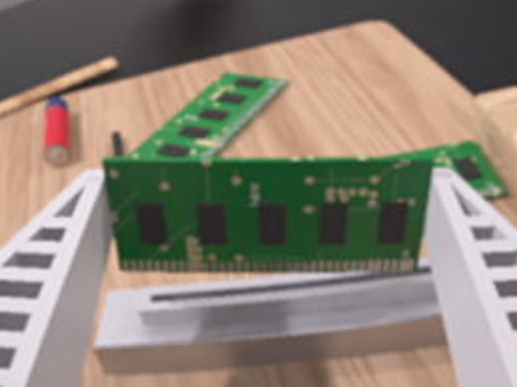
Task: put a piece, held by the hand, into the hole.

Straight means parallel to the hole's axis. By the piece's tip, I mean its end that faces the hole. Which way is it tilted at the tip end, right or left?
left

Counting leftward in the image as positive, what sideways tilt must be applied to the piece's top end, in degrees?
8°

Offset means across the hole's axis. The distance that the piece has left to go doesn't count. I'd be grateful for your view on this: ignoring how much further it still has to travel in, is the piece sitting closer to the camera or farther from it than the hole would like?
closer

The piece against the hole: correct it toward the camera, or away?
away

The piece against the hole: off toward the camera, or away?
toward the camera

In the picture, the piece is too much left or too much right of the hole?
Too much left
